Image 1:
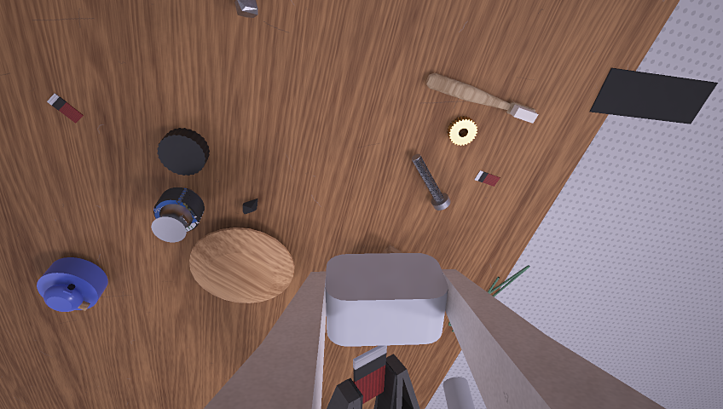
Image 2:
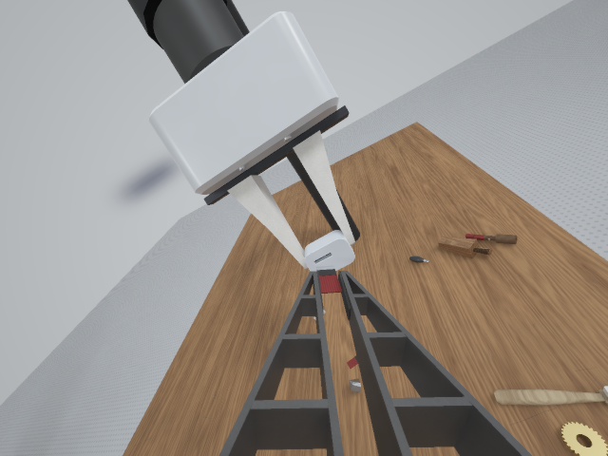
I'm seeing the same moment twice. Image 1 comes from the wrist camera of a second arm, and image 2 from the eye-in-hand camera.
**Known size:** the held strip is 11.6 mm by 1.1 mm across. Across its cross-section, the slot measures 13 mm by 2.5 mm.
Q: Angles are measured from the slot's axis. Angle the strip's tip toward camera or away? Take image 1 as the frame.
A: away
